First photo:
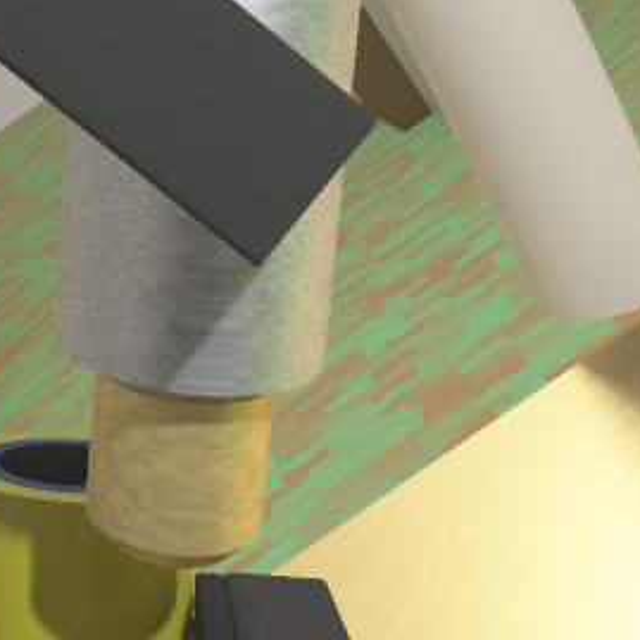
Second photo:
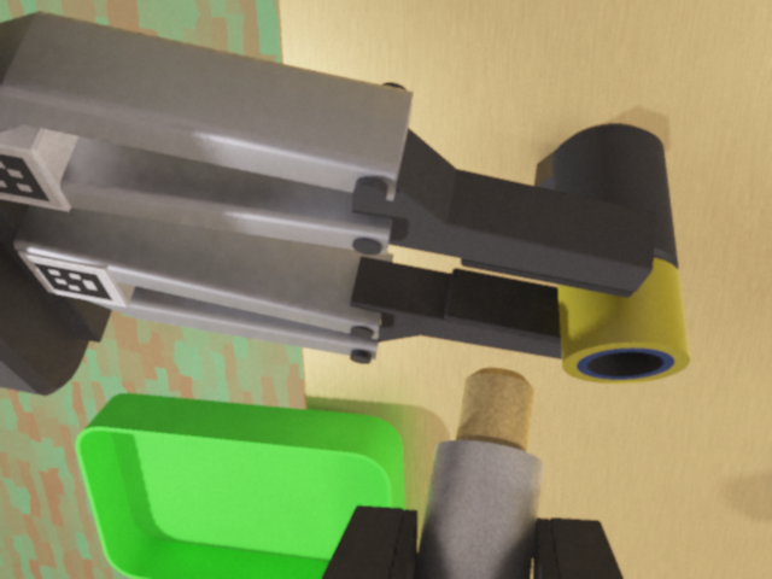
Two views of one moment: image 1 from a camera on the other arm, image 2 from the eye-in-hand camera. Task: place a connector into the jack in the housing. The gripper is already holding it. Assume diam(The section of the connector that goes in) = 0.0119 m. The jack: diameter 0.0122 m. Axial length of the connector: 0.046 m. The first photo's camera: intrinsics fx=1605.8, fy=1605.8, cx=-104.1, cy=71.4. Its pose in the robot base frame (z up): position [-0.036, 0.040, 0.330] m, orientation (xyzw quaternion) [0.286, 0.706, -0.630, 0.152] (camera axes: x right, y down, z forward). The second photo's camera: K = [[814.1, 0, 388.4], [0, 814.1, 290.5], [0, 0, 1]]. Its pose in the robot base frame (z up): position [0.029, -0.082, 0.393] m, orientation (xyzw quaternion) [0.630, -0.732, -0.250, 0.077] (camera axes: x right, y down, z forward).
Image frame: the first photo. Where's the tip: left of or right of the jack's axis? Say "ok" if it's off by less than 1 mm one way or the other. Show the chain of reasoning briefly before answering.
Tip at (170, 538), jack at (71, 464)
Gap along the axis ≈ 0.8 mm
Pushed straight in, it lands at (170, 549)
Its miss has a component of 101.2 px right
Scale that way ≈ 13.54 px/mm
Offset = 101.2 / 13.54 = 7.5 mm
So: right
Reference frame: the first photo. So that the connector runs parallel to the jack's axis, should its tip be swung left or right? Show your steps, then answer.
Tip at (170, 538)
20 mm back along its center line: (194, 258)
If it were straight, that would be at (182, 247)
The difference has a component of 10.6 px right
At about 15.16 px/mm, that's 10.6 / 15.16 = 0.7 mm
Its rear end leans asin(0.7 / 20) = 2° that way, so its tip points left
So: right
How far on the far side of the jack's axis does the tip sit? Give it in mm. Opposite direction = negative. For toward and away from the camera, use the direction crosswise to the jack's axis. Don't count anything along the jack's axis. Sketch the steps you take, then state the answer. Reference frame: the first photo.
The first photo: tip at (170, 538), jack at (71, 464)
The second photo: tip at (501, 376), jack at (625, 364)
Let g be the gap along the axis, d the offset away from the first photo's camera, and s the offset to the right in the first photo
s ≈ 7.5 mm
In the first photo it looks -4.5 mm out along the axis: 0.96 g + 0.27 d - 0.01 s = -4.5
In the second photo it looks -20.6 mm across the axis (right is positive): 0.93 d - 0.36 s = -20.6
Solving: g = 0.8 mm, d = -19.2 mm
So: -19.2
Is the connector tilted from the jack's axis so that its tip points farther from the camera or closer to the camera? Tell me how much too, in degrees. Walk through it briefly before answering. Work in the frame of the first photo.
If it were straight, the connector would be seen about 72° from end-on
It's seen about 64° from end-on
Its rear end leans 72 - 64 = 8° closer to the camera, so its tip points farther from the camera
So: farther, 8°
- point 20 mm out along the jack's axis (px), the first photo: (80, 218)
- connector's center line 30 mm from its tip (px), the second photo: (474, 555)
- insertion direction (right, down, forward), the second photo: [0.04, -0.91, 0.42]
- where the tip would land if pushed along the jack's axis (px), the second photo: (500, 371)
